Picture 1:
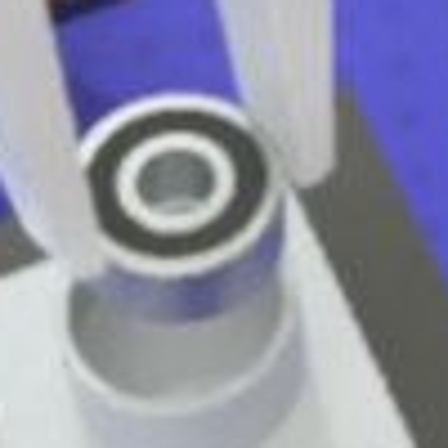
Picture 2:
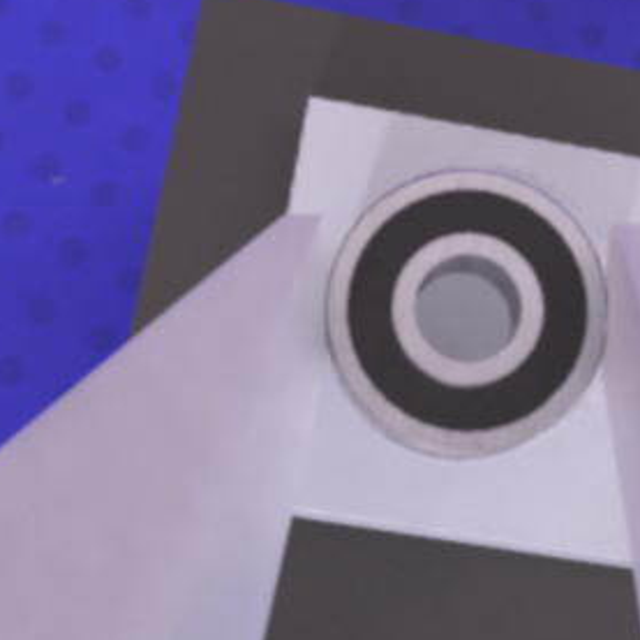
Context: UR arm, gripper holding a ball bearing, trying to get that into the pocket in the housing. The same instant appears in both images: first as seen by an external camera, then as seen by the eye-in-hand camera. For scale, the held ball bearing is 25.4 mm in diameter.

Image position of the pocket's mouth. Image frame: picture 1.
(175, 302)
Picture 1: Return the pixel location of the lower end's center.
(180, 232)
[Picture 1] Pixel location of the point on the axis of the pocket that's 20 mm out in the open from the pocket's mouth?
(157, 217)
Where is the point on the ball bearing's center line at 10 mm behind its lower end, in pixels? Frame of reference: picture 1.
(176, 183)
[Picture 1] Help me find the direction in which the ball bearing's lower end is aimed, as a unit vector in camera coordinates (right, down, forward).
[-0.05, 0.70, 0.71]
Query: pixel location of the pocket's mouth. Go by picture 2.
(483, 302)
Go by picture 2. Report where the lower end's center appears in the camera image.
(460, 323)
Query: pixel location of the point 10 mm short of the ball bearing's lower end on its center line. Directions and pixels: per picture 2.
(467, 308)
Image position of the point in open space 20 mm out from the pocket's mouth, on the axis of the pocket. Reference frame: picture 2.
(519, 261)
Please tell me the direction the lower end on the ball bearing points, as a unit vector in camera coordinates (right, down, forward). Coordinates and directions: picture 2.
[-0.09, 0.28, 0.96]
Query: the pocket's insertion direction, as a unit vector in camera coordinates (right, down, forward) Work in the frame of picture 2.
[-0.17, 0.31, 0.93]
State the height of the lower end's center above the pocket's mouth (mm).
7.9 mm
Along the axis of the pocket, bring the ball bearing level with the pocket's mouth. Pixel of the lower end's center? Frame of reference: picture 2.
(448, 337)
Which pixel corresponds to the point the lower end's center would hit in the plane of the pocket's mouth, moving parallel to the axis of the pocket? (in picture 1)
(187, 265)
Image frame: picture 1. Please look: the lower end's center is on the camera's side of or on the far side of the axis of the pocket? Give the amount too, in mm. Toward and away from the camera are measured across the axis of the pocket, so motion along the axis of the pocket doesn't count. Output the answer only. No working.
far side, 4.5 mm
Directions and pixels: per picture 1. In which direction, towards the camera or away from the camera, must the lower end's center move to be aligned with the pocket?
towards
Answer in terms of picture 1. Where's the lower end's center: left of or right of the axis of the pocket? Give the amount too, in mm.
right, 2.2 mm
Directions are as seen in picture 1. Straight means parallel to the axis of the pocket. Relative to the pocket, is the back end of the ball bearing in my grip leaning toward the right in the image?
Yes
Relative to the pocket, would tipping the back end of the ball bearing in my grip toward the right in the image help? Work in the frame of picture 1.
No
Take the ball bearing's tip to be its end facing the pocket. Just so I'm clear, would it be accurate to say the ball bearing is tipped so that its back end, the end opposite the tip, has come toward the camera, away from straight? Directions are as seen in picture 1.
No
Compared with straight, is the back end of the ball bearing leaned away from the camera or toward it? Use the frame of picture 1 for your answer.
Away from the camera
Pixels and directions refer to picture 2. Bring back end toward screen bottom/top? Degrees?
Toward screen top, 2.1°
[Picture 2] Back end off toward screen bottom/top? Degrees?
Toward screen bottom, 2.1°
